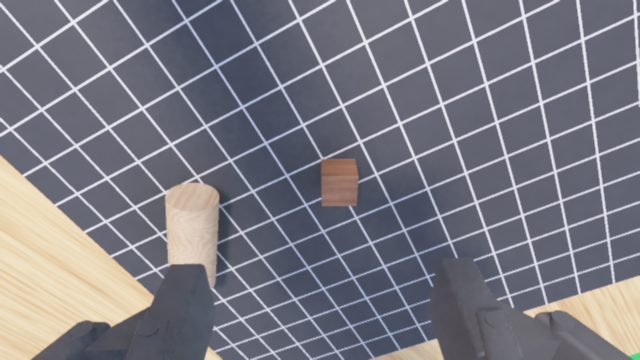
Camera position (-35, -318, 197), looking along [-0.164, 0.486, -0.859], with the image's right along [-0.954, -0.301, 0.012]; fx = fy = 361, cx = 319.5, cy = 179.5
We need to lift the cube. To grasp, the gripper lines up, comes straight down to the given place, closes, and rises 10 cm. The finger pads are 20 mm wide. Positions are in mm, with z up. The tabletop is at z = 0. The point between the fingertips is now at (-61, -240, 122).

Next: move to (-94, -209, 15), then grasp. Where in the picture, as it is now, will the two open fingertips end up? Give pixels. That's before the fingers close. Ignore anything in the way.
(302, 198) and (409, 196)

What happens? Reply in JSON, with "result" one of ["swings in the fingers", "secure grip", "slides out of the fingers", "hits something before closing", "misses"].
{"result": "secure grip"}

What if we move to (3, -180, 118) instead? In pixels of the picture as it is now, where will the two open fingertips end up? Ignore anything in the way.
(10, 359) and (192, 355)

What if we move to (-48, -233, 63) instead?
(212, 191) and (360, 188)

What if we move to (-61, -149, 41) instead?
(221, 287) and (327, 285)

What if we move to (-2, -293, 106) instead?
(13, 36) and (288, 30)
